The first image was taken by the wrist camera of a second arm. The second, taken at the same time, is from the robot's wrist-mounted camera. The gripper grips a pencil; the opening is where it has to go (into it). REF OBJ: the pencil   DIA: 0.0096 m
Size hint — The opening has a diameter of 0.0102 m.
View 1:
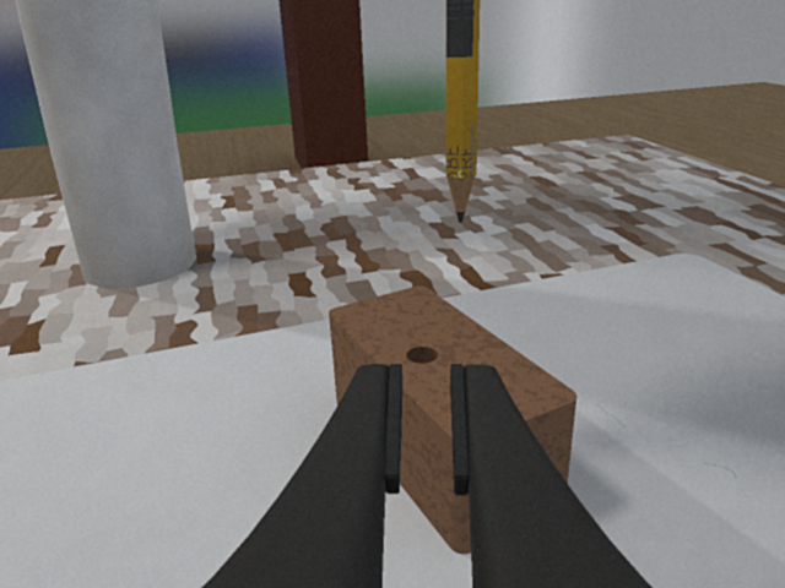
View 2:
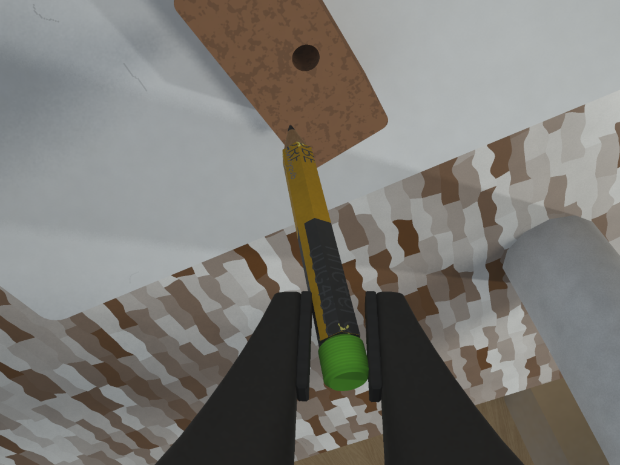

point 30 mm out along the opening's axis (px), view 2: (320, 99)

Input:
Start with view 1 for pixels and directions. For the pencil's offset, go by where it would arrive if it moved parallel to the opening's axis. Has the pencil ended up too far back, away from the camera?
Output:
Yes
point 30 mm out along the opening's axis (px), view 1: (420, 267)
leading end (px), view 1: (460, 222)
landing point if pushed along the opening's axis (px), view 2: (274, 62)
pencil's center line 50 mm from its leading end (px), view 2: (318, 248)
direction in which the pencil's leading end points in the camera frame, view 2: [-0.16, -0.72, 0.68]
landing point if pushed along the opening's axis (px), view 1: (458, 353)
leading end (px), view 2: (290, 126)
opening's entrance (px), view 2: (305, 58)
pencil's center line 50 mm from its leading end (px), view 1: (462, 32)
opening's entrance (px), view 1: (422, 354)

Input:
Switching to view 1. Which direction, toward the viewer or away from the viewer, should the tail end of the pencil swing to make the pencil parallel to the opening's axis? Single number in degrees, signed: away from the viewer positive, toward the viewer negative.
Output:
-3.6

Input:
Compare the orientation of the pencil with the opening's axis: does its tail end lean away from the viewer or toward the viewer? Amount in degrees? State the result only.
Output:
away, 3.6°
